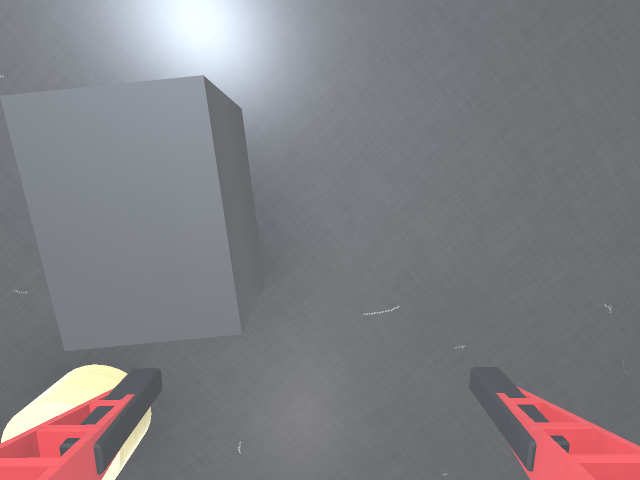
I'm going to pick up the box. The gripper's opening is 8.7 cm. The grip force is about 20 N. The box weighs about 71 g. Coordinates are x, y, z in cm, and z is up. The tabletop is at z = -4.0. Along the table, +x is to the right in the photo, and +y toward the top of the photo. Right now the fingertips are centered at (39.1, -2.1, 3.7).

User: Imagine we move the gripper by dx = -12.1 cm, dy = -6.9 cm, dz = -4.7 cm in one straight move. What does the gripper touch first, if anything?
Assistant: Nothing
